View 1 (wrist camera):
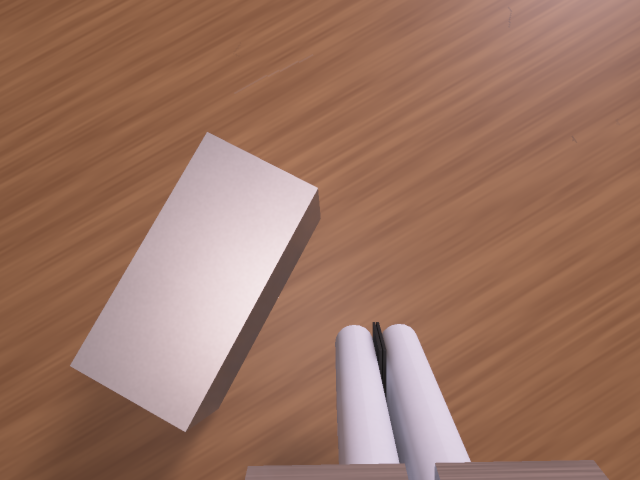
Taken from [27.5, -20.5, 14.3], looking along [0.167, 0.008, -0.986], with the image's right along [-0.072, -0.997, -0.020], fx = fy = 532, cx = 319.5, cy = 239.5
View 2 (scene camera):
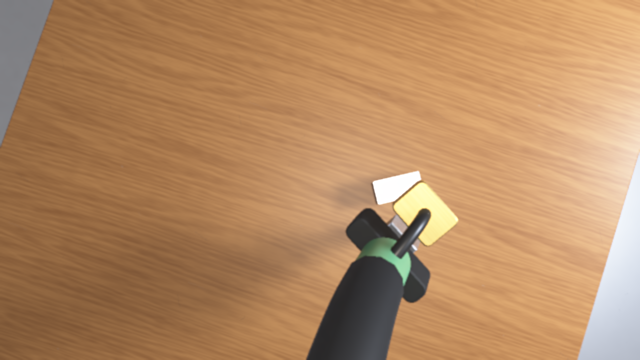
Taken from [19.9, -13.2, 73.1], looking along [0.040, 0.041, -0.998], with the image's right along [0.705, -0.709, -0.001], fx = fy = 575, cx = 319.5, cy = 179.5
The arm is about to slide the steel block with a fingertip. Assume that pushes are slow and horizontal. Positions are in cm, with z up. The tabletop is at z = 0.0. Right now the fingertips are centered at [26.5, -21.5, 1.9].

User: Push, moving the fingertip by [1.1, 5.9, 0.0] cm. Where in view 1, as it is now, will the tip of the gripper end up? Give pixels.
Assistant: [116, 339]

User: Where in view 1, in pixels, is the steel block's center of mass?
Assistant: [213, 281]

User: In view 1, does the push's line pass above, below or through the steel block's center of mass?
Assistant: Below it

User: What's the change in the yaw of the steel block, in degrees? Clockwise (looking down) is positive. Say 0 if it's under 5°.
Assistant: 51
